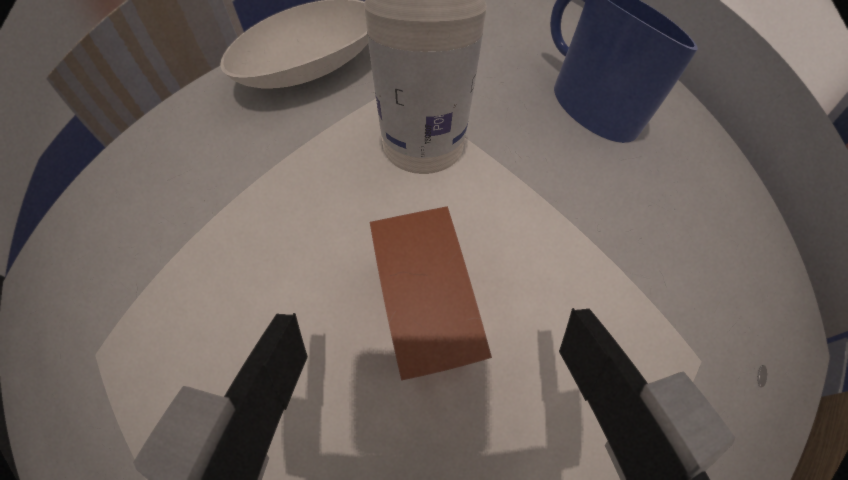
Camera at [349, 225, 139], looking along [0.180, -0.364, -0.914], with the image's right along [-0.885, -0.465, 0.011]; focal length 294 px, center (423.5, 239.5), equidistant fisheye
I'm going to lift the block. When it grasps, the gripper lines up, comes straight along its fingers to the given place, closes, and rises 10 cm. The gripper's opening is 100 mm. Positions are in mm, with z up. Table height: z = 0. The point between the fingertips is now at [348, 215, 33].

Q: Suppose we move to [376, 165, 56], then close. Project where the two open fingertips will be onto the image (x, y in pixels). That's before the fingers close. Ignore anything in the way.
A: [297, 170] and [559, 170]

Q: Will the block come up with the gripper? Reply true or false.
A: false

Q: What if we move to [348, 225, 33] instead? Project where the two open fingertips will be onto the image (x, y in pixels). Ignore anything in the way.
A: [289, 357] and [556, 354]
